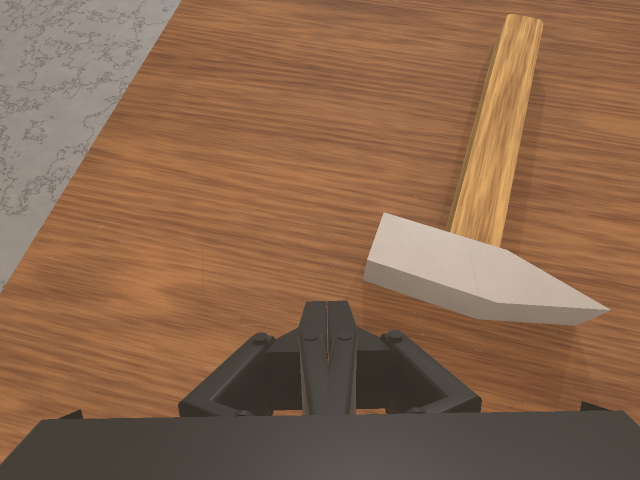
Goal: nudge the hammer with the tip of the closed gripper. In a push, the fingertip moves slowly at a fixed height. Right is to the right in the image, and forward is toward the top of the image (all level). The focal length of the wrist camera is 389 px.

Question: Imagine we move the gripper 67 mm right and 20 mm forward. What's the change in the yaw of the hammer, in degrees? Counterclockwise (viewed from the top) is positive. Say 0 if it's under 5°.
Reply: 13

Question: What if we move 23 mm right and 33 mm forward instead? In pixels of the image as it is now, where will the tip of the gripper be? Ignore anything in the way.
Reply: [381, 246]
